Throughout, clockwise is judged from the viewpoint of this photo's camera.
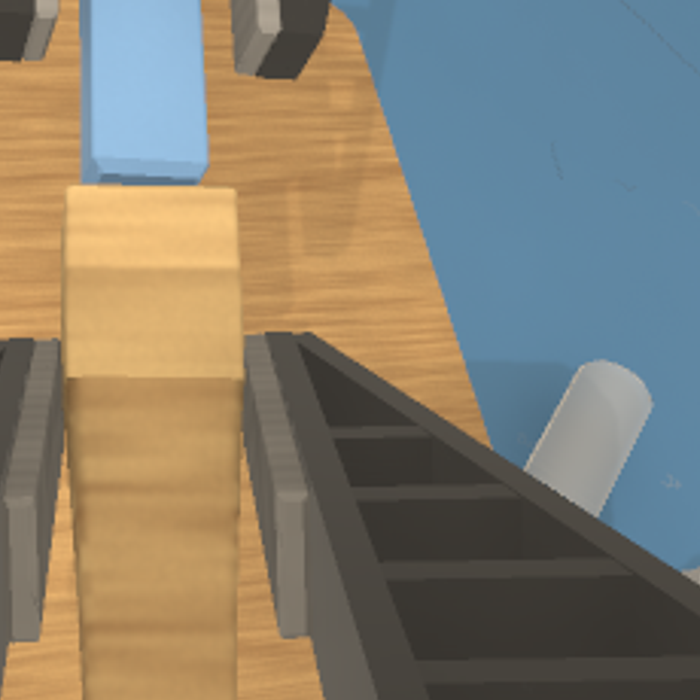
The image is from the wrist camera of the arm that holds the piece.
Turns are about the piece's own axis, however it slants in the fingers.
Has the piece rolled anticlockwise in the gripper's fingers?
No
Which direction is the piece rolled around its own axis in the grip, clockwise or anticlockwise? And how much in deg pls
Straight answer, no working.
Clockwise, 5 deg
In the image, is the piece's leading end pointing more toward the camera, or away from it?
Away
